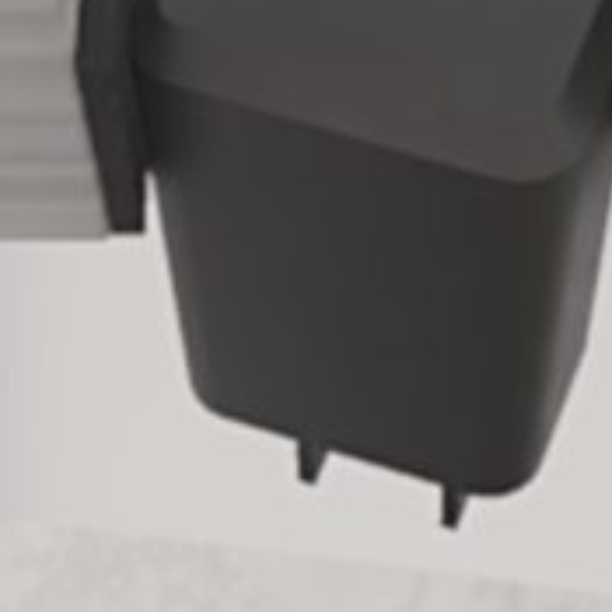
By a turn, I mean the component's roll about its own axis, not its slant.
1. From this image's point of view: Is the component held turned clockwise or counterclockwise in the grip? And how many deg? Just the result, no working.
19.8° clockwise

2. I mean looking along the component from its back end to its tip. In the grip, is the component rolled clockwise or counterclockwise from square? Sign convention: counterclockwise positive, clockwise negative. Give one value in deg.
-19.8
